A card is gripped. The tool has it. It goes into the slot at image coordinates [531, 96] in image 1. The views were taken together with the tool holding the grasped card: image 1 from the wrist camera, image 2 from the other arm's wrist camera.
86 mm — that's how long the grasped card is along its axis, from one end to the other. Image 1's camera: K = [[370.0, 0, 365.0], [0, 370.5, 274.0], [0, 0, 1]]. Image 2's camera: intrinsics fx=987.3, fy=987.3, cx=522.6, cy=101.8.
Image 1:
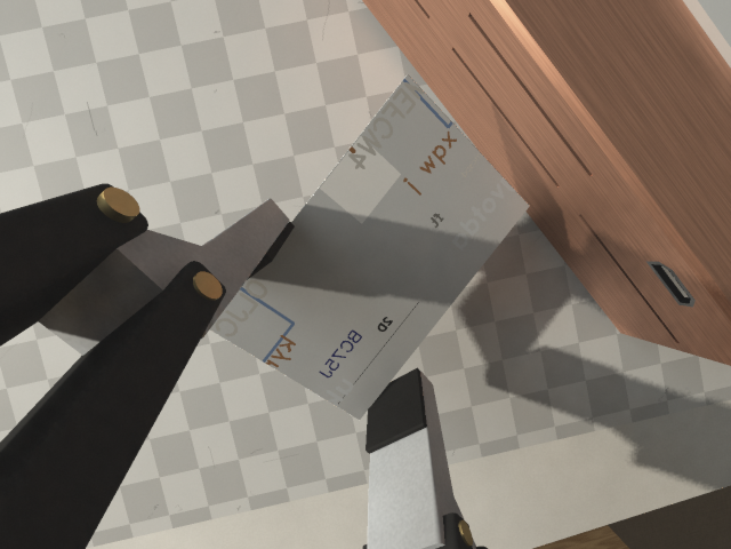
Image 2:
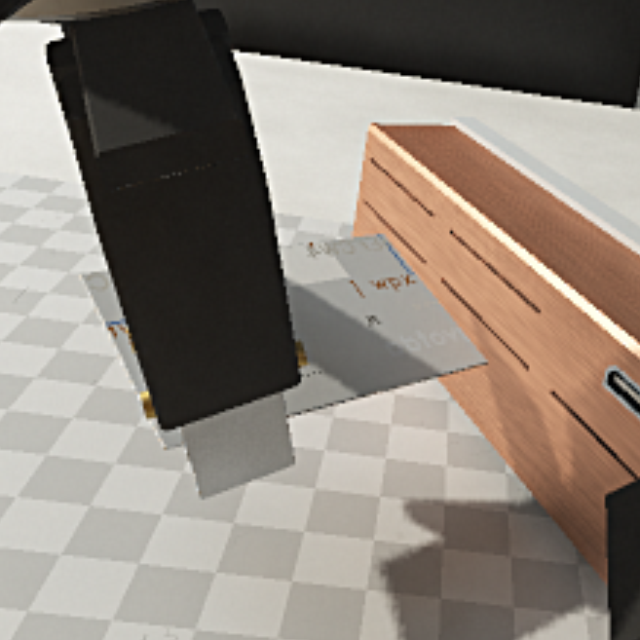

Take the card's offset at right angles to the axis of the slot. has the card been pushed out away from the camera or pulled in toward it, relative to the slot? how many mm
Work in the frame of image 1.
pushed out away from the camera, 6.9 mm
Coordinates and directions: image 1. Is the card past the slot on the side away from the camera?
Yes
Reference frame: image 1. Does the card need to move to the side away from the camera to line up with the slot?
No
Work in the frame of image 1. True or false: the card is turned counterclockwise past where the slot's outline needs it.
False
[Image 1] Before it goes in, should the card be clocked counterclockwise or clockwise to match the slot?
counterclockwise
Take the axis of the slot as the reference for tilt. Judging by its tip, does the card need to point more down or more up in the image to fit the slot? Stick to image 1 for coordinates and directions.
down
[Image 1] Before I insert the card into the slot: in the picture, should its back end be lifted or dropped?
Lifted
